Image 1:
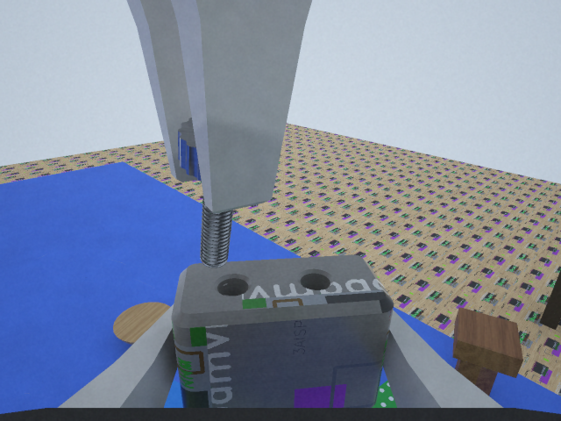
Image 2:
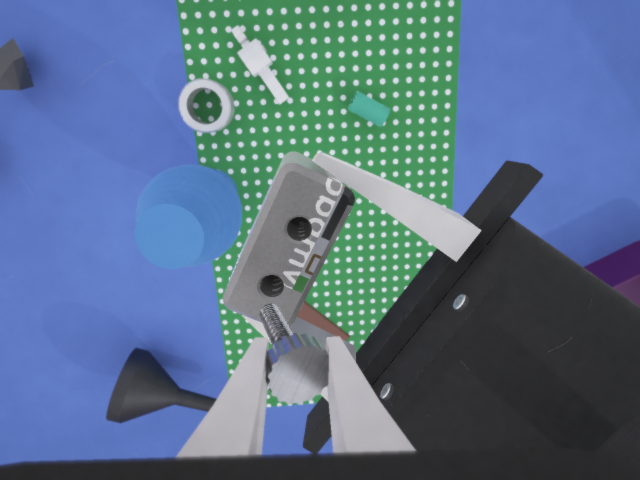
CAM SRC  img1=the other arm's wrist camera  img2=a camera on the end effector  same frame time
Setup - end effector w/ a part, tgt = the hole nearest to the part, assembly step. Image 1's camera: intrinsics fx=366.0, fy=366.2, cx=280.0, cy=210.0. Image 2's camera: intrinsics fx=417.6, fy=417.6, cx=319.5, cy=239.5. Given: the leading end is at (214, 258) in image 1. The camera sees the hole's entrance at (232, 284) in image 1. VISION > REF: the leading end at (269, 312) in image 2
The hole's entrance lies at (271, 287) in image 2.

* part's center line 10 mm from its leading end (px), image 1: (216, 222)
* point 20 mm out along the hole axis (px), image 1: (229, 202)
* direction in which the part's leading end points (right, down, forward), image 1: [-0.17, 0.77, 0.62]
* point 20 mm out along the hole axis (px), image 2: (266, 321)
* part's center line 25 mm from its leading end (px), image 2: (295, 363)
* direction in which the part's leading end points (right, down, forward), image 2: [-0.34, -0.30, 0.89]
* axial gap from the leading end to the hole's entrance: 8.0 mm
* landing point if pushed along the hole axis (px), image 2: (271, 299)
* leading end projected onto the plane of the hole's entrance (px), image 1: (216, 289)
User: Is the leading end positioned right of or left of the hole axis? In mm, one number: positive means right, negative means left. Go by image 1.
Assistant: -3.8
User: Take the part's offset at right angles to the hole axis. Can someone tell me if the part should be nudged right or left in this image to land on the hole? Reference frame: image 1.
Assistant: It should be nudged right.
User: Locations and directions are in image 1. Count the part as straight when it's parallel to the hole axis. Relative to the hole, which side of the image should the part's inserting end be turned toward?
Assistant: Right
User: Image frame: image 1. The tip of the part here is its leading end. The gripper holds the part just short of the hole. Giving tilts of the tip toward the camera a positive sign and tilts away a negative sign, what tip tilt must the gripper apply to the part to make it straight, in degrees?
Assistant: +16°
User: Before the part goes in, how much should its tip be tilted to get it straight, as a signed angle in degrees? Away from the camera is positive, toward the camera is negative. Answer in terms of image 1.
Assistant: -16°
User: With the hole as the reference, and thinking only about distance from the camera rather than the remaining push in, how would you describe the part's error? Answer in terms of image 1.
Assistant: Closer to the camera than the target
